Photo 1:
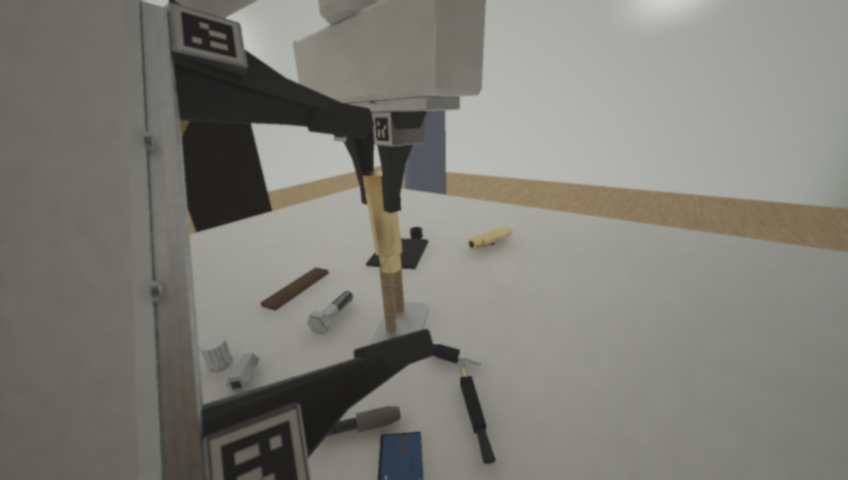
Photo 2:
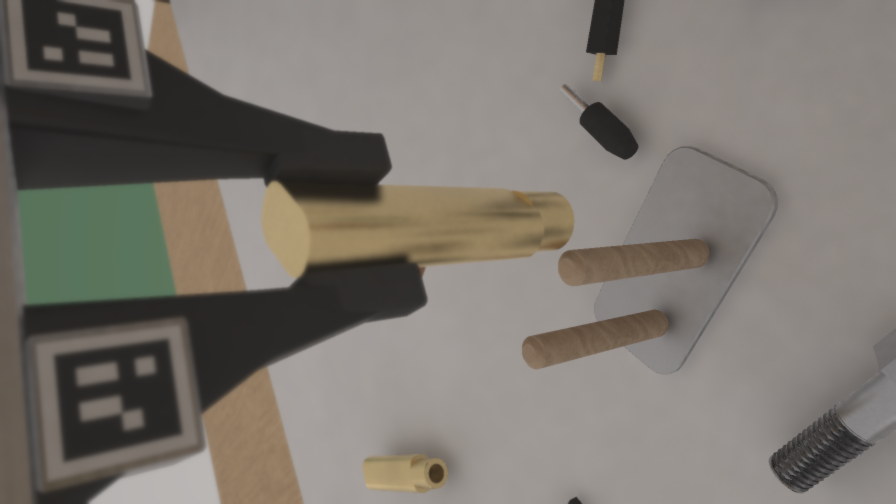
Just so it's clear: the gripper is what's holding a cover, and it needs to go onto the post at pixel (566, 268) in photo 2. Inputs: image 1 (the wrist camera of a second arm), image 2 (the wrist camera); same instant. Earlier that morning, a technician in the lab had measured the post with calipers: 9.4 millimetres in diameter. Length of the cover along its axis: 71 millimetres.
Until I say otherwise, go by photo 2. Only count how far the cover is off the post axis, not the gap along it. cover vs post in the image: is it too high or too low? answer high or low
high
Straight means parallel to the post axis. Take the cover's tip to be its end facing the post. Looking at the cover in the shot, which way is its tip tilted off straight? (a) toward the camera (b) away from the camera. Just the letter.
b
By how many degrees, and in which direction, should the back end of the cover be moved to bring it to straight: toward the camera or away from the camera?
3°, away from the camera
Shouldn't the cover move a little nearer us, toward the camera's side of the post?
Yes
